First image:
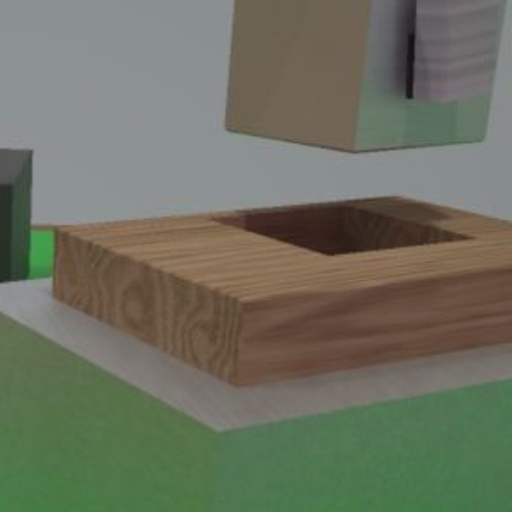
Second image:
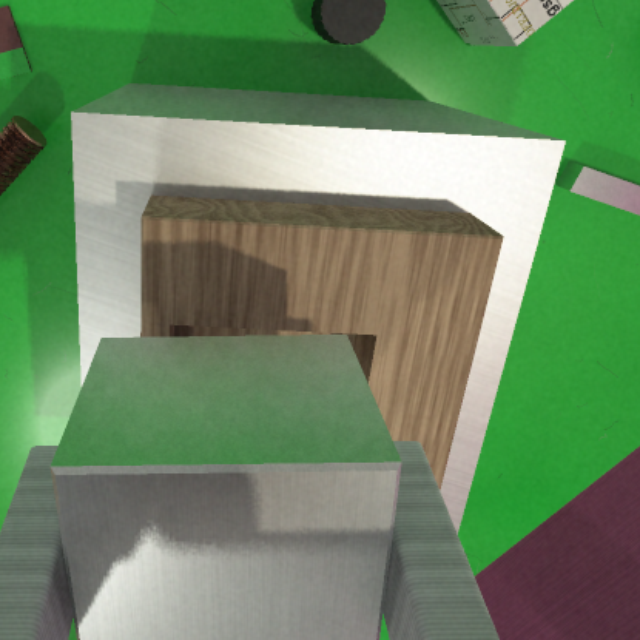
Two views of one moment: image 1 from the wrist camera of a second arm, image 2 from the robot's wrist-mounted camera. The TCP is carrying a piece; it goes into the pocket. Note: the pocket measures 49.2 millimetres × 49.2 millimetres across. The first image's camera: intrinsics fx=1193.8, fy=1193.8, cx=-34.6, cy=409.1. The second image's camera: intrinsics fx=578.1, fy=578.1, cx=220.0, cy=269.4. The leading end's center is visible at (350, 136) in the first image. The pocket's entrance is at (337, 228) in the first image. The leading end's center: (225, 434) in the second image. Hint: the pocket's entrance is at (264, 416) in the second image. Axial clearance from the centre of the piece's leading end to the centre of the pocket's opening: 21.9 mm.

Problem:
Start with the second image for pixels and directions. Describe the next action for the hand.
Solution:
Turn the piece 4° clockwise, as seen from its rear end. Shift the piece 9 mm right and 12 mm away from the camera. Then slide it straight in.
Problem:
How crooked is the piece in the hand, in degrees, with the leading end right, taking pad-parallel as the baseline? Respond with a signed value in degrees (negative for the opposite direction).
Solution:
0
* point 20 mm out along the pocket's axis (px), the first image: (346, 151)
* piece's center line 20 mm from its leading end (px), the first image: (359, 59)
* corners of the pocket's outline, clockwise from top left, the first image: (205, 218), (345, 205), (479, 238), (328, 256)
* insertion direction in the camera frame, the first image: [-0.01, 0.94, 0.35]
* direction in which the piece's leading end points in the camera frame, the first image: [-0.01, 0.94, 0.35]
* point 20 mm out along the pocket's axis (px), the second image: (271, 471)
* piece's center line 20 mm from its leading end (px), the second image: (226, 506)
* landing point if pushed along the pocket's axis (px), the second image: (224, 377)
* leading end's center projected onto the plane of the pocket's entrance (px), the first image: (341, 217)
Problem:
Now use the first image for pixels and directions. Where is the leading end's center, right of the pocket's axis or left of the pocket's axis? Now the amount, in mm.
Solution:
1 mm right
